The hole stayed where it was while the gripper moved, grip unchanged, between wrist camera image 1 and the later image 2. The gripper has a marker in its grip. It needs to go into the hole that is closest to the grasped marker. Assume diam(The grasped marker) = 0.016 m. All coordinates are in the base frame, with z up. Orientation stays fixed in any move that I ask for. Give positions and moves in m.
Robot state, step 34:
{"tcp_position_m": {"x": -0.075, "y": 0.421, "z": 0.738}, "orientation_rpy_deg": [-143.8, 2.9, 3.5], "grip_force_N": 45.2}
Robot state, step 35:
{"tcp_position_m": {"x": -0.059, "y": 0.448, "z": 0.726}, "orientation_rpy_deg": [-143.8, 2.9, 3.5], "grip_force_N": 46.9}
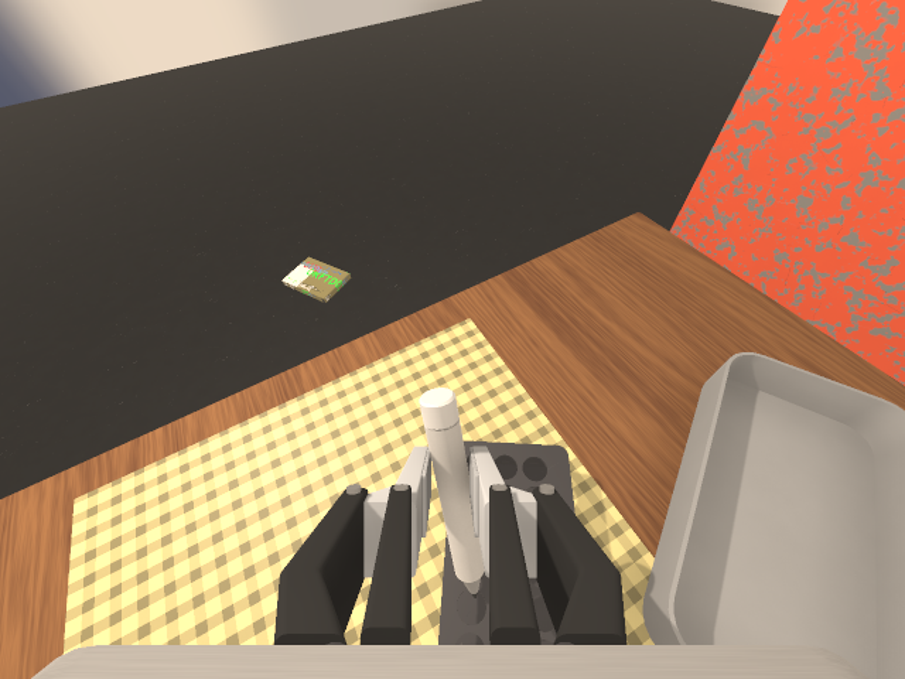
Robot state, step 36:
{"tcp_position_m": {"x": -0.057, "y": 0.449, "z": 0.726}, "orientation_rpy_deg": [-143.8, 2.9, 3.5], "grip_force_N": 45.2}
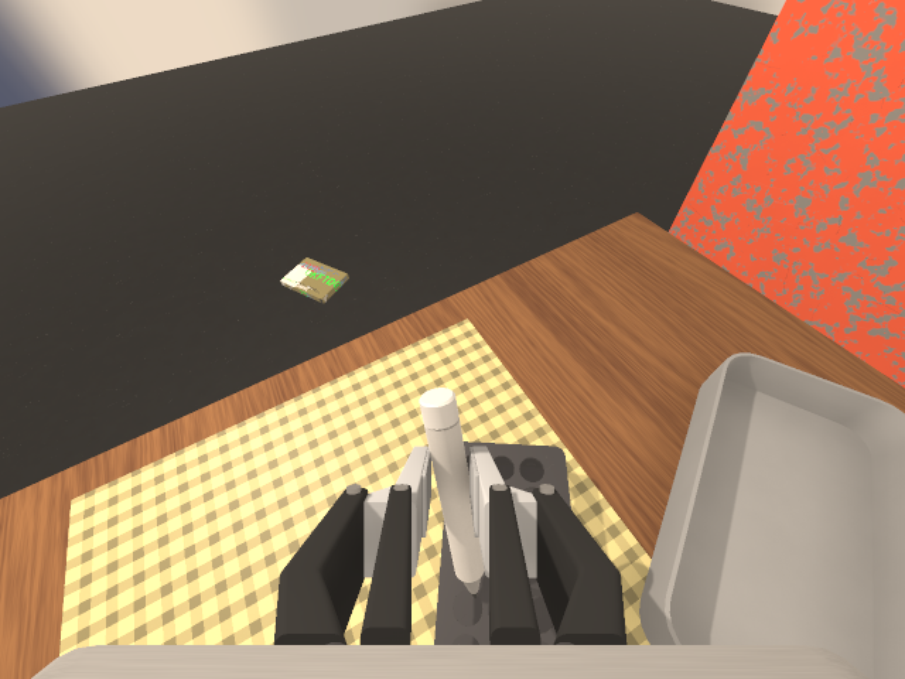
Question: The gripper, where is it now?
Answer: {"x": -0.057, "y": 0.449, "z": 0.726}
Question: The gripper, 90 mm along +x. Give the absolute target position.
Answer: {"x": 0.033, "y": 0.449, "z": 0.726}
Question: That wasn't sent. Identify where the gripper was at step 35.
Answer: {"x": -0.059, "y": 0.448, "z": 0.726}
